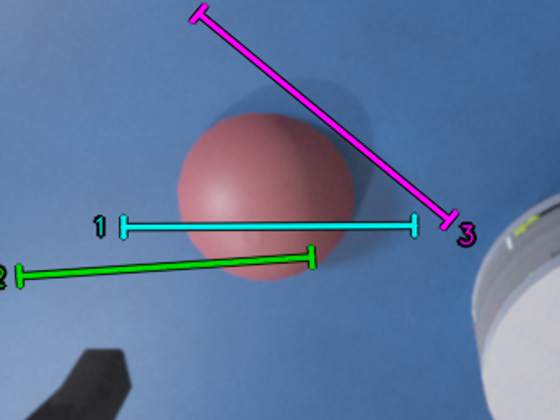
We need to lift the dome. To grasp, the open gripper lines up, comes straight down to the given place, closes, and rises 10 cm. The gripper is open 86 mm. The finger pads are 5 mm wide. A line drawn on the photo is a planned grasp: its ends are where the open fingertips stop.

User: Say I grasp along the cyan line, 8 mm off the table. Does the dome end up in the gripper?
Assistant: Yes
